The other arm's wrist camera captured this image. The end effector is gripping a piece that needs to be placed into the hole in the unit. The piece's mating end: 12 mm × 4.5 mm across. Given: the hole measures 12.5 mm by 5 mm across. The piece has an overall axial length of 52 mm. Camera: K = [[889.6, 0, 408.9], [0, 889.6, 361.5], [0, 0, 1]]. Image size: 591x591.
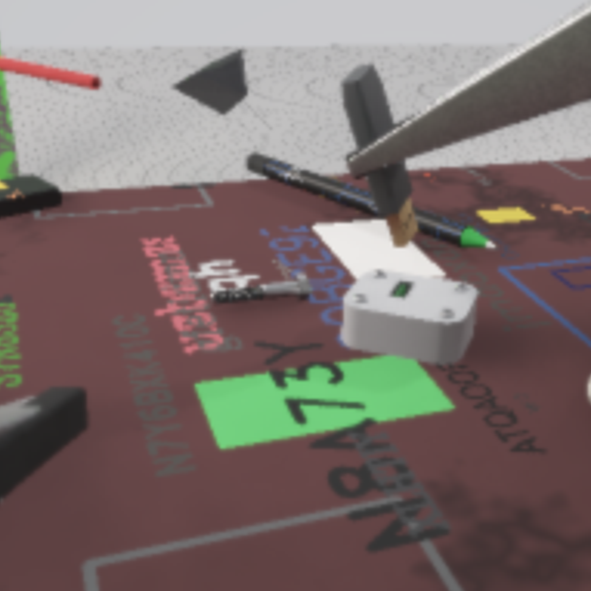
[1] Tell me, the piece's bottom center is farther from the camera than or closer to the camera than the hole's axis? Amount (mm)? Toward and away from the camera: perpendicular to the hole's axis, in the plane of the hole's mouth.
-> Hard to tell from this view: somewhere between 2.0 mm farther and 13.0 mm farther. A closer look or another angle would help.
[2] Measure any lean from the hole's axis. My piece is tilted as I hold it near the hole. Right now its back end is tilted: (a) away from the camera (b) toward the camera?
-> b
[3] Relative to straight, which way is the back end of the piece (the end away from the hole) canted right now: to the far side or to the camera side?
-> Camera side
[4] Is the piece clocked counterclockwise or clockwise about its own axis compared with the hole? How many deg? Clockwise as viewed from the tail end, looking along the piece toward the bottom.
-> Hard to tell from this view: somewhere between 31 deg clockwise and 6 deg counterclockwise. A closer look or another angle would help.
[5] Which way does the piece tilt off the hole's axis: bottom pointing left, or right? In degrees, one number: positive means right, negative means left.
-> 18
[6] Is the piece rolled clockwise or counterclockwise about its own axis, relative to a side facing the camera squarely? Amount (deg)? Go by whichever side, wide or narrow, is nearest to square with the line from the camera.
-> Unclear from this view: probably between 37 deg clockwise and 1 deg counterclockwise. I'd look again from closer, or from another side.
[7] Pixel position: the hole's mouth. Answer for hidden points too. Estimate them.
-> x=402, y=289
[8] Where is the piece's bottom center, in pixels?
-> x=406, y=238
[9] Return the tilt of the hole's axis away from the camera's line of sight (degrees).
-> 66 deg
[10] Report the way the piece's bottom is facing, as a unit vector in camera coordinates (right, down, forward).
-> [0.26, 0.81, 0.53]
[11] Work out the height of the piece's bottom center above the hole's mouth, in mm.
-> 15.0 mm
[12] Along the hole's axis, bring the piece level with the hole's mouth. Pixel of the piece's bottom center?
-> x=403, y=282
